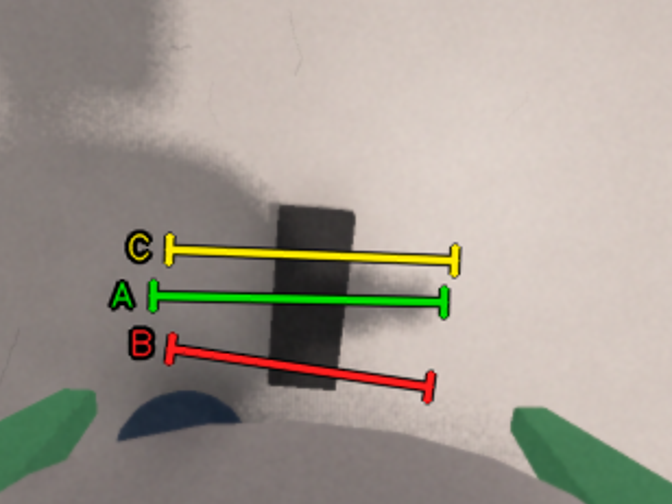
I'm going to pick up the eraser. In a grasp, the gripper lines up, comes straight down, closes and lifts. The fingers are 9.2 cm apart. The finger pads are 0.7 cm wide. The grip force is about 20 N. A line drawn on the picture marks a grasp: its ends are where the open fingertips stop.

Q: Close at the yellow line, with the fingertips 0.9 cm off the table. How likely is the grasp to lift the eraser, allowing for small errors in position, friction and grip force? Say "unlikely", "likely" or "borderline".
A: likely
